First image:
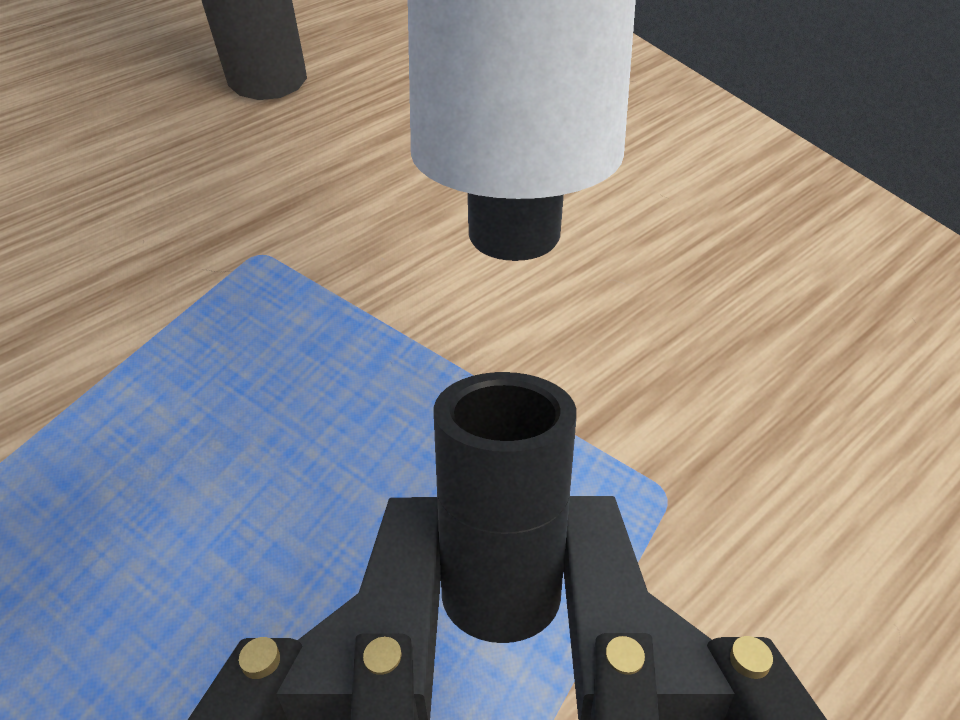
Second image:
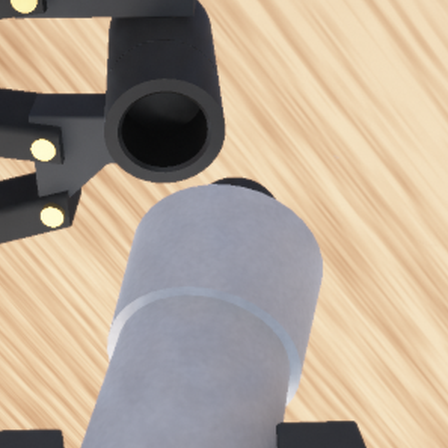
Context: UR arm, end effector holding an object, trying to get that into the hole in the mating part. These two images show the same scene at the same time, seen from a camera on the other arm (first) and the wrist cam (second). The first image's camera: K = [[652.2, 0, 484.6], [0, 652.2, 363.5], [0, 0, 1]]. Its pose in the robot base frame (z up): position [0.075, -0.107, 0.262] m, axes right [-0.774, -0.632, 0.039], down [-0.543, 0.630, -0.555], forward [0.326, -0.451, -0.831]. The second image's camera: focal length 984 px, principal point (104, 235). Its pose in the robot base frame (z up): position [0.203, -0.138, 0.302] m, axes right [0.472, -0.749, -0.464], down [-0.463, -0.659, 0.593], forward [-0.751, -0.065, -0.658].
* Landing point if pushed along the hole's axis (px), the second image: (227, 135)

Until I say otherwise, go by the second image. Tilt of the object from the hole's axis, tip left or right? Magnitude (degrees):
Right, 13 degrees

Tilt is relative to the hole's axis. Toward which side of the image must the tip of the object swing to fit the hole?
Left
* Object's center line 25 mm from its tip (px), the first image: (519, 30)
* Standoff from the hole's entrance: 20.5 mm

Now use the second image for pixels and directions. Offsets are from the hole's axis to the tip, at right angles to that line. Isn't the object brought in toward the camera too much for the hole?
No
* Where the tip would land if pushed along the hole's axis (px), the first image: (510, 371)
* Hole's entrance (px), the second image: (164, 132)
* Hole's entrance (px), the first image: (504, 408)
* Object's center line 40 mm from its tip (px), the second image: (188, 420)
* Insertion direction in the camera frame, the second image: [0.02, -0.60, 0.80]
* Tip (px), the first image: (514, 236)
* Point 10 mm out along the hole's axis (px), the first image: (506, 341)
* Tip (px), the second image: (238, 210)
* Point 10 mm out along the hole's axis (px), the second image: (166, 167)

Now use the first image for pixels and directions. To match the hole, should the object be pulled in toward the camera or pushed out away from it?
Pulled in
